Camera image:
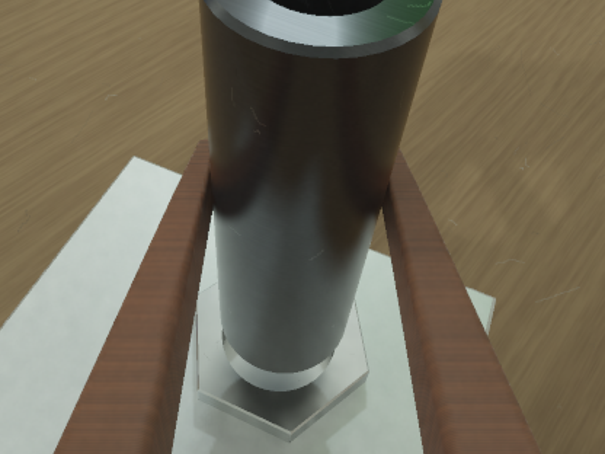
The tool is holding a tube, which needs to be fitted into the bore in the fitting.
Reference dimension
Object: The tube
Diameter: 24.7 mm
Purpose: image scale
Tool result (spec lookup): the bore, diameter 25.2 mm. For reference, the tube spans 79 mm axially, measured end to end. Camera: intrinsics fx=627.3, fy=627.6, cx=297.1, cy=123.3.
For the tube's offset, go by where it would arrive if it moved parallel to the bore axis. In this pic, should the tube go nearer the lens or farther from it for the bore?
Farther
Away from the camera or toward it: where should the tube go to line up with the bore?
Away from it
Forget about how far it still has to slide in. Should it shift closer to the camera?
No
